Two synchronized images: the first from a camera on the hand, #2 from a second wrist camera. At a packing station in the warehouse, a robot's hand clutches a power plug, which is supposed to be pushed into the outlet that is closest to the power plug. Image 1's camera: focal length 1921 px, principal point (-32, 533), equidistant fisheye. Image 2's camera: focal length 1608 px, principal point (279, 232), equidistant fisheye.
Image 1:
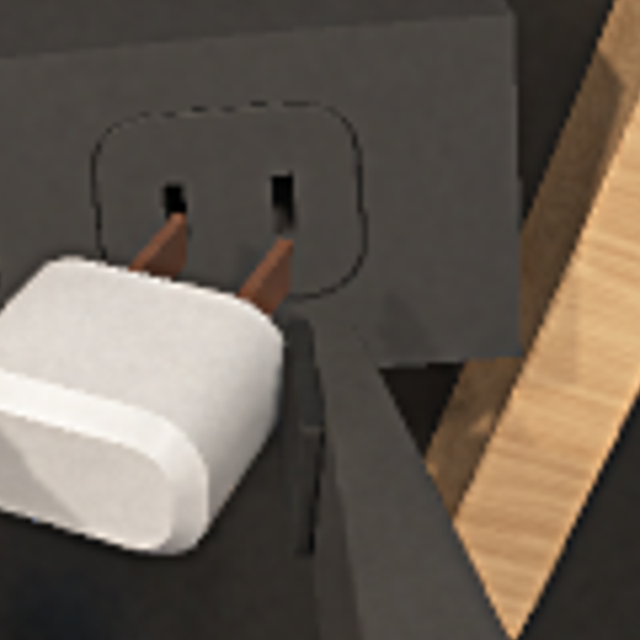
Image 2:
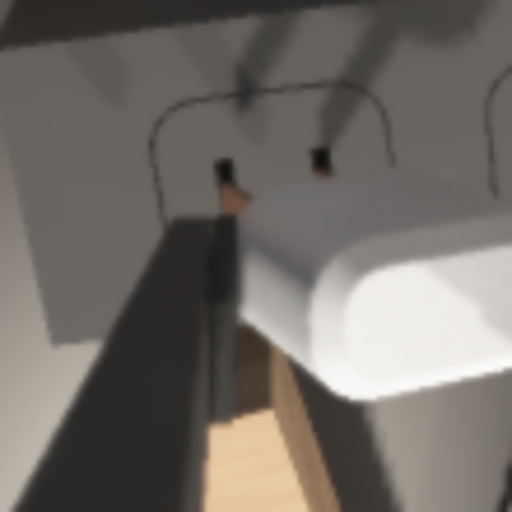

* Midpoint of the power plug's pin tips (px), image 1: (233, 249)
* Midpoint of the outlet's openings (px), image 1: (229, 208)
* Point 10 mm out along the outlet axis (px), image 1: (232, 243)
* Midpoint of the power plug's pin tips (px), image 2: (273, 200)
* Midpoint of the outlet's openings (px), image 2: (274, 178)
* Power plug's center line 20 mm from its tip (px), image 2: (344, 244)
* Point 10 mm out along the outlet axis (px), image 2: (275, 210)
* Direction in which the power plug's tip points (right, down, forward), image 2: [-0.41, -0.27, 0.87]
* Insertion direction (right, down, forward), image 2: [-0.01, -0.43, 0.90]
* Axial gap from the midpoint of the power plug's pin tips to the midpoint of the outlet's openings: 9.1 mm
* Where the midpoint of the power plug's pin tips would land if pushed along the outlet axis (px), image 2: (273, 171)
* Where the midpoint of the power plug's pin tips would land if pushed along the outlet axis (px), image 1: (231, 217)
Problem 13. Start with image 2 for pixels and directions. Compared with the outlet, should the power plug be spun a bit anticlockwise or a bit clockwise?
anticlockwise
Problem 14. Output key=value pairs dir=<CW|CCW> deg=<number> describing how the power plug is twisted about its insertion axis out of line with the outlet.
dir=CW deg=7.5
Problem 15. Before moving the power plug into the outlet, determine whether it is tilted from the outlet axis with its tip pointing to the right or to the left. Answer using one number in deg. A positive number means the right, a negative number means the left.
-24.0
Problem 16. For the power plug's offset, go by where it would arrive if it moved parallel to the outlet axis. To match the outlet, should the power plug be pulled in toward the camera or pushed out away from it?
Pushed out
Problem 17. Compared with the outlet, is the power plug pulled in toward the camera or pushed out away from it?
Pulled in
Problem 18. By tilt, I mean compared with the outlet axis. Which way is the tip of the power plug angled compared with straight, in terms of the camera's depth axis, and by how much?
Away from the camera, 8.3°
